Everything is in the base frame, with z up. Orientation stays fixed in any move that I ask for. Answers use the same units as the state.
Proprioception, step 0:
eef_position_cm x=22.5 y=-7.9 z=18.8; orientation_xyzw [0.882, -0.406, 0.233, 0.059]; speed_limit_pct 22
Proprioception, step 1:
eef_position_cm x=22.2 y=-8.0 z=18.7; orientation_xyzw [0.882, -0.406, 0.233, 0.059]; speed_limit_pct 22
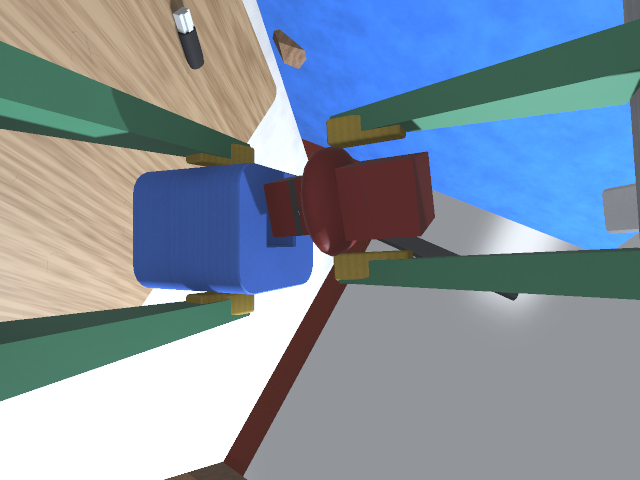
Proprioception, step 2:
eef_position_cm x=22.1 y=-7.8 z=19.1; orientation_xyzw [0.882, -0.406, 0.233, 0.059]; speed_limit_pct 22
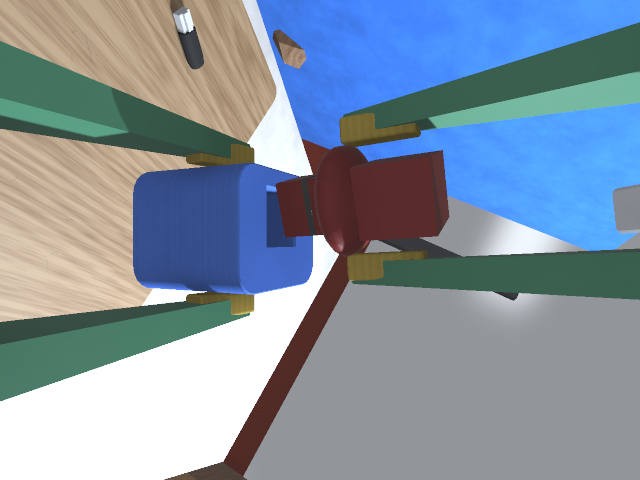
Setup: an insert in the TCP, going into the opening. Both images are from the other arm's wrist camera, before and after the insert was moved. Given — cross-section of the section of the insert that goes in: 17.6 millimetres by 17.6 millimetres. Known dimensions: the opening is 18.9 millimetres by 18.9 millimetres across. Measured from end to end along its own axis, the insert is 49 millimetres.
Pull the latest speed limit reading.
22%

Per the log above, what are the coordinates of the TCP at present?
x=22.1 y=-7.8 z=19.1
